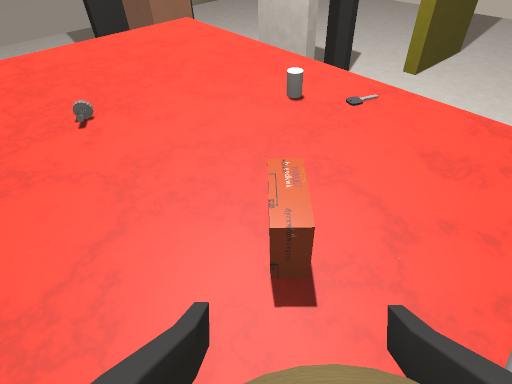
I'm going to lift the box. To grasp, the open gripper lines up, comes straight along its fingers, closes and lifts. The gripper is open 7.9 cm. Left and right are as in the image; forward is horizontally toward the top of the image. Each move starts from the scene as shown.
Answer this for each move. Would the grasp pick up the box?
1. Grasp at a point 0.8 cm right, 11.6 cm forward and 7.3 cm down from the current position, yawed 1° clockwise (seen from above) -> Yes
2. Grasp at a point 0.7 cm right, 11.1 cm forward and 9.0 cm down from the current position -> Yes
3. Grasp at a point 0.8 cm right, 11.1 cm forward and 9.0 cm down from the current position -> Yes
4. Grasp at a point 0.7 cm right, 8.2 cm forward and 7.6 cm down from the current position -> No
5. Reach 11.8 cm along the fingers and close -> No
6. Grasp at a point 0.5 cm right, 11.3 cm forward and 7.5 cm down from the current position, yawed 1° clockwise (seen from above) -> Yes
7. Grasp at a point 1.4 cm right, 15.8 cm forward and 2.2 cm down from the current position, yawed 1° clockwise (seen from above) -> No
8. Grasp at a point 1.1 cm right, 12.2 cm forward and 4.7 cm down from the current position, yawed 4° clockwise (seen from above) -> Yes
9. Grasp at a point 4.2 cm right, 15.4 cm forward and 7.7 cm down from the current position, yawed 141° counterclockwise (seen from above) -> No
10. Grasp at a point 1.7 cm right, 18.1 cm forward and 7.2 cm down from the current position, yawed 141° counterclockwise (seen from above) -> No
